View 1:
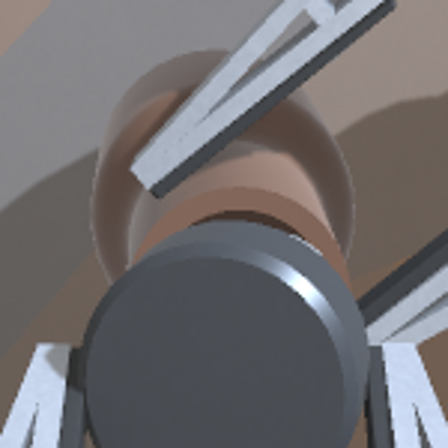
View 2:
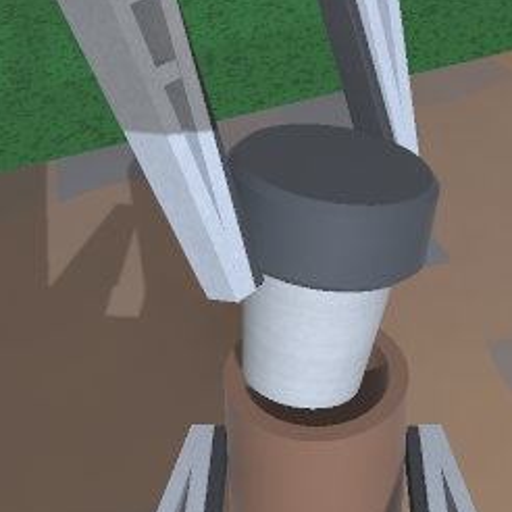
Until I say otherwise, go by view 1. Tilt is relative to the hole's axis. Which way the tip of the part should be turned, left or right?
It should be turned to the left.
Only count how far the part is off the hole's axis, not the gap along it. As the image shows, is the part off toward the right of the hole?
Yes
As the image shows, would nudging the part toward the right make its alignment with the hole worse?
Yes
